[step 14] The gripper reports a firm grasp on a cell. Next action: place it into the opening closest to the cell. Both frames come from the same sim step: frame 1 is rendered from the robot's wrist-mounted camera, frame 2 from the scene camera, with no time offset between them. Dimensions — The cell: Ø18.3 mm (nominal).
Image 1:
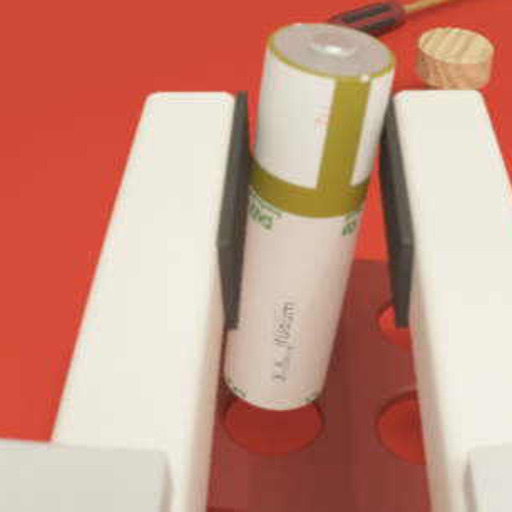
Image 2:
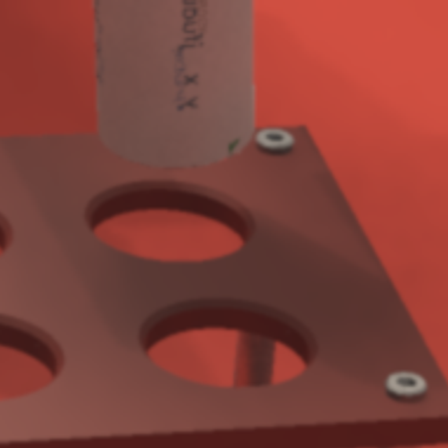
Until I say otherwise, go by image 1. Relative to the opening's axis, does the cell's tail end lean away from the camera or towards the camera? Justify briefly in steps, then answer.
If it were straight, the cell would be seen about 42° from end-on
It's seen about 44° from end-on
Its tail end leans 44 - 42 = 2° away from the camera, so its leading end points towards the camera
Answer: away

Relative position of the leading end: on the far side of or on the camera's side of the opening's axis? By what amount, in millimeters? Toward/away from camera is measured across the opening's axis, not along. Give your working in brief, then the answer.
Image 1: leading end at (274, 373), opening at (272, 413)
Image 2: leading end at (176, 130), opening at (170, 219)
Let g be the gap along the axis, d the offset away from image 1's camera, and s the offset to the right in image 1
s ≈ 0.0 mm
In image 1 it looks 7.3 mm out along the axis: 0.63 g + 0.78 d = 7.3
In image 2 it looks 10.4 mm out along the axis: 0.89 g - 0.44 d - 0.15 s = 10.4
Solving: g = 11.7 mm, d = -0.1 mm
Answer: 0.1 mm to the camera's side

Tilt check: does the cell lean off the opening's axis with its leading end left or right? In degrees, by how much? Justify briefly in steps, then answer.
Leading end at (274, 373)
50 mm back along its center line: (316, 139)
If it were straight, that would be at (281, 143)
The difference has a component of 34.8 px right
At about 6.8 px/mm, that's 34.8 / 6.8 = 5.1 mm
Its tail end leans asin(5.1 / 50) = 6° that way, so its leading end points left
Answer: 6° left

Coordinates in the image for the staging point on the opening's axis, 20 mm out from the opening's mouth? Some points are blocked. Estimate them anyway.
(274, 341)

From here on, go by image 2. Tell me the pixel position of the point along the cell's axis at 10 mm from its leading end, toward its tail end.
(174, 55)

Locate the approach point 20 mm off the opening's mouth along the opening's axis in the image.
(181, 66)

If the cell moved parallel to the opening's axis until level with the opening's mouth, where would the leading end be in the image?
(169, 219)

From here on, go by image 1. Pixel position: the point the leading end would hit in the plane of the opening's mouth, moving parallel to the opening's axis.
(273, 413)

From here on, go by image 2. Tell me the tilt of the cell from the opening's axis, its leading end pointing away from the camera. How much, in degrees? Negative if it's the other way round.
4
